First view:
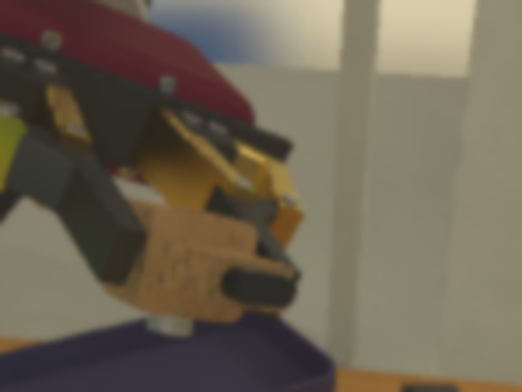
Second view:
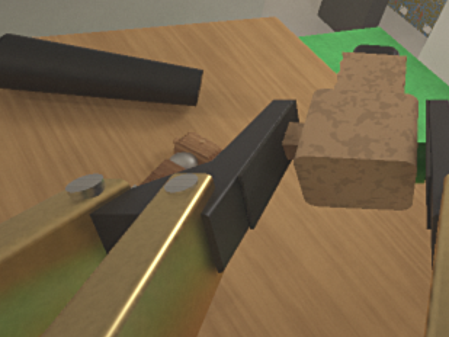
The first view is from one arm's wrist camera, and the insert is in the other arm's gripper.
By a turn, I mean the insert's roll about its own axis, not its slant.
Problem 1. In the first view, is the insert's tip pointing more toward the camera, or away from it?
toward

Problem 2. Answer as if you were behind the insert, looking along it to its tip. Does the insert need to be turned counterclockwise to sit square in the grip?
yes
